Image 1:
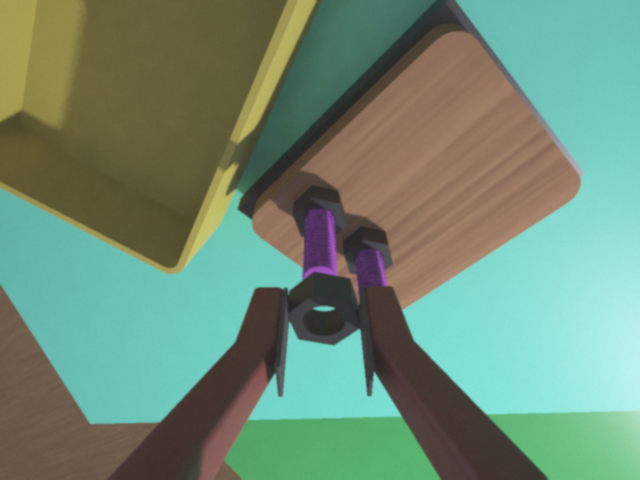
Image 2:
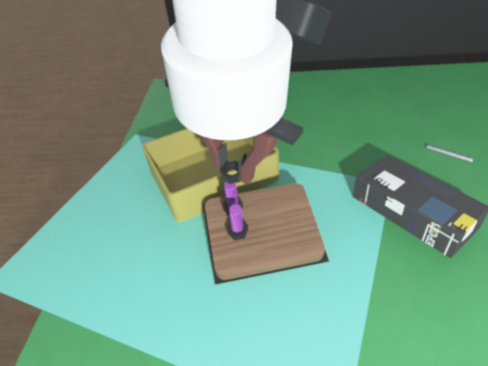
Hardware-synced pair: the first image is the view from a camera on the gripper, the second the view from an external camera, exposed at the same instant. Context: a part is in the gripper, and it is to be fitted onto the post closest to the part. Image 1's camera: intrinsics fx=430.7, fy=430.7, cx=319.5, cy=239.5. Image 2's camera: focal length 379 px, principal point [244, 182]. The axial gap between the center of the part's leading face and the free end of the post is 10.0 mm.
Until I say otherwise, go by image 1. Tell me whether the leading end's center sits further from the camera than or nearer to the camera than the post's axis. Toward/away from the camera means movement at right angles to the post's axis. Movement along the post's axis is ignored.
Nearer
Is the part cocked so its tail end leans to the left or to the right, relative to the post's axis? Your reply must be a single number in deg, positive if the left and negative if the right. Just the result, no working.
1
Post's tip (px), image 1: [319, 279]
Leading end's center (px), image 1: [324, 296]
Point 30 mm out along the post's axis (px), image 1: [319, 369]
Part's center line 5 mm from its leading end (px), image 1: [324, 310]
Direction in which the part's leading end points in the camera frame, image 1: [0.01, -0.60, 0.80]
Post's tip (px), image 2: [230, 184]
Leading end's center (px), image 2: [232, 175]
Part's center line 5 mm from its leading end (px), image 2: [232, 171]
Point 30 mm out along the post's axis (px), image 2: [227, 162]
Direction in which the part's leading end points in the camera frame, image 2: [0.05, 0.58, 0.82]
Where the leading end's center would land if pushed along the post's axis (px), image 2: [233, 182]
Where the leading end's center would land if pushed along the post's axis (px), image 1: [323, 271]
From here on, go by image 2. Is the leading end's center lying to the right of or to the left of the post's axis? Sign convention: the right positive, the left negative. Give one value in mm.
3
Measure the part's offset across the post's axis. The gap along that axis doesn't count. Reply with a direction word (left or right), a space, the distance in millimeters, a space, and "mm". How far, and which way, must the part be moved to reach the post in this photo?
left 3 mm
